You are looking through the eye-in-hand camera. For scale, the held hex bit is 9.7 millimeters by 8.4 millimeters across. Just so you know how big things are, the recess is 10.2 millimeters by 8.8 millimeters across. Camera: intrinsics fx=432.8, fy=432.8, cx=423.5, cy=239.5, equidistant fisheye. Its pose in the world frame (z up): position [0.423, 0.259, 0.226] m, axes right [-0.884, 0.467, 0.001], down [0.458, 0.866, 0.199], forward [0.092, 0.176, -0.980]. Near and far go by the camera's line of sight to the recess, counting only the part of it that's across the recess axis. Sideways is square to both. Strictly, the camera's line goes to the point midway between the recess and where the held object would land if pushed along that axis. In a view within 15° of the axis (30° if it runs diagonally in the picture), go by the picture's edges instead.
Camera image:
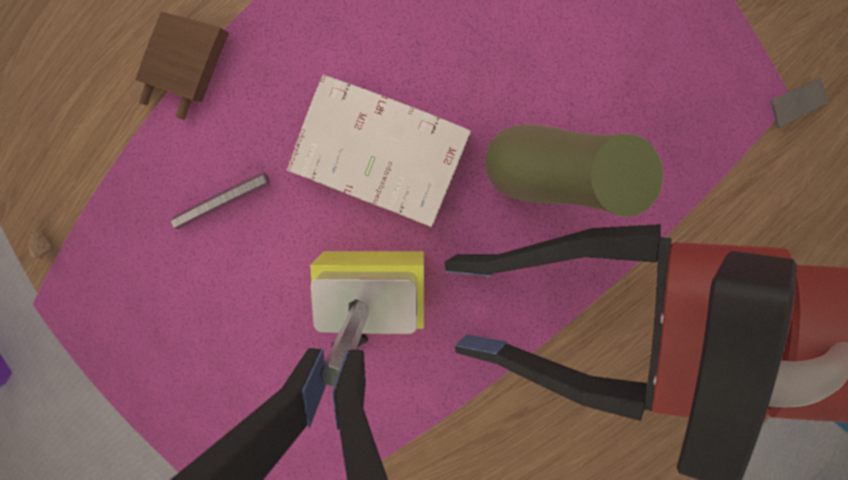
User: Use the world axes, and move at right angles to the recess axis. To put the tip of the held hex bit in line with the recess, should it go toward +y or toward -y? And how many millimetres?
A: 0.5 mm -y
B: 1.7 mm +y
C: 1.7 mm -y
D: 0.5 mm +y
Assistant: C
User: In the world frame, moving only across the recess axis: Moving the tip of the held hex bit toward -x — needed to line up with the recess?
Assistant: no
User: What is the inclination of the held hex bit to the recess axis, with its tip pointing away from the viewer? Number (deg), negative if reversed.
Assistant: 2
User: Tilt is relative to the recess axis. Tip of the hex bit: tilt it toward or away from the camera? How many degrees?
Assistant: Toward, 2°
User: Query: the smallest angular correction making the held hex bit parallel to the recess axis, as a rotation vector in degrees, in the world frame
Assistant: [-2, 1, 0]
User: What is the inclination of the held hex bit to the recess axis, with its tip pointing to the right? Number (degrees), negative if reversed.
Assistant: 1
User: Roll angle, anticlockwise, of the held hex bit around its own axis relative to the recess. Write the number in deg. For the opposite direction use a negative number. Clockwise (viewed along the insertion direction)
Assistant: 11
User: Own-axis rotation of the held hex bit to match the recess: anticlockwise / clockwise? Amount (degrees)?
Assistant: 11° clockwise
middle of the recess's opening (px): (356, 307)
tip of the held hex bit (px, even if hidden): (360, 309)
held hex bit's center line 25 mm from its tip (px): (353, 326)
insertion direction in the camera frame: [0.00, -0.20, 0.98]
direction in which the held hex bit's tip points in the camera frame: [0.00, -0.16, 0.99]
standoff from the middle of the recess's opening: 0.3 mm
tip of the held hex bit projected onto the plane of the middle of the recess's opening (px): (360, 309)
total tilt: 2°
